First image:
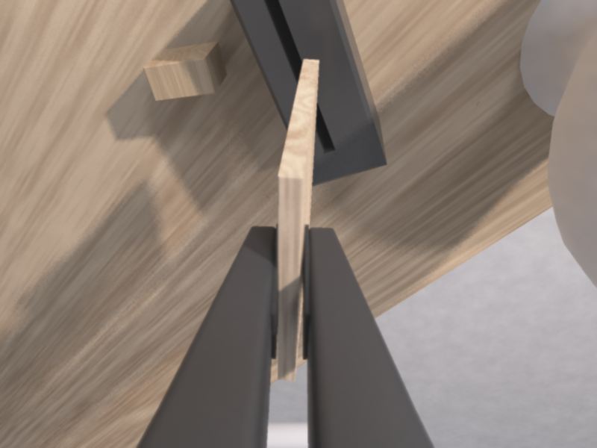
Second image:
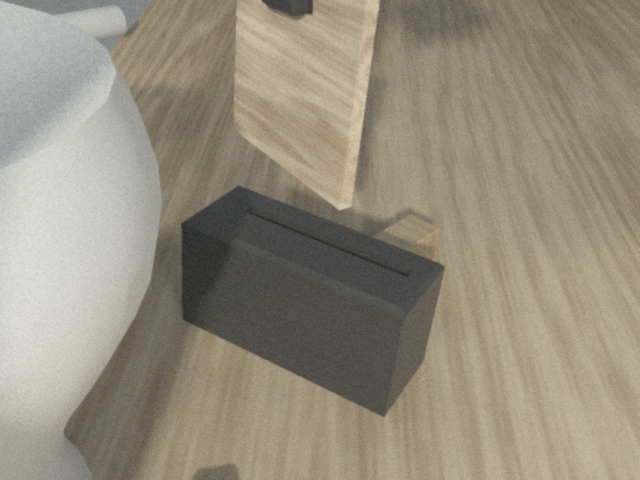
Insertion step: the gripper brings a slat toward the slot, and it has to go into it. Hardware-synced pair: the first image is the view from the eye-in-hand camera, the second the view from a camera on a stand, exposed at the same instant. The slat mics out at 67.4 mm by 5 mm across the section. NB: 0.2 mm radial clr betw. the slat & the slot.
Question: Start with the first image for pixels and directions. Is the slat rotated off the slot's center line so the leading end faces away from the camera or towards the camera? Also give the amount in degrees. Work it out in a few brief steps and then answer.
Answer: If it were straight, the slat would be seen about 28° from end-on
It's seen about 28° from end-on
Its rear end leans 28 - 28 = 0°
Answer: 0 degrees
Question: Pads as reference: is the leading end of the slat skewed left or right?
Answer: Right
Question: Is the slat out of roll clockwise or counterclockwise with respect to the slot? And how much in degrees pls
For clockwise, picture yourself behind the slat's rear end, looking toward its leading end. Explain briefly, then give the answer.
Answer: Across its leading end, its midline runs from x=300, y=151 to x=313, y=152
Matched to the slot, that would run from x=300, y=153 to x=313, y=149
So it's rolled about 23° clockwise
Answer: Clockwise, 23 degrees
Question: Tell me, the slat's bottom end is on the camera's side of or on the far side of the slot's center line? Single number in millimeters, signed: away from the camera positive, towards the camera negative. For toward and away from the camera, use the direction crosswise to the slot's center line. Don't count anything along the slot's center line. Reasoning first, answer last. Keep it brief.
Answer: The first image: leading end at x=307, y=151, slot at x=300, y=77
The second image: leading end at x=287, y=165, slot at x=325, y=239
Let g be the gap along the axis, d the offset away from the first image's camera, and s the offset to the right in the first image
s ≈ 7.1 mm
In the first image it looks 25.1 mm out along the axis: 0.33 g + 0.94 d - 0.06 s = 25.1
In the second image it looks 24.8 mm out along the axis: 0.84 g + 0.46 d - 0.31 s = 24.8
Solving: g = 21.4 mm, d = 19.6 mm
Answer: 19.6
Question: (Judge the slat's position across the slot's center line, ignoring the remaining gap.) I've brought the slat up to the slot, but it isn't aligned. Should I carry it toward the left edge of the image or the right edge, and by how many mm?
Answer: The left edge, 7.1 mm
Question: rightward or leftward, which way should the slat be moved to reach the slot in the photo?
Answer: leftward
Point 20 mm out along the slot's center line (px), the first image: x=296, y=96
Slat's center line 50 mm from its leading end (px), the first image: x=296, y=235
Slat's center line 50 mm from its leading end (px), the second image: x=298, y=27
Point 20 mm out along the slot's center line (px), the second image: x=331, y=191
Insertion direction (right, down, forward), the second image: [-0.10, 0.83, 0.56]
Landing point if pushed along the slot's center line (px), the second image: x=283, y=216
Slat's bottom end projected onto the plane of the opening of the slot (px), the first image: x=310, y=126
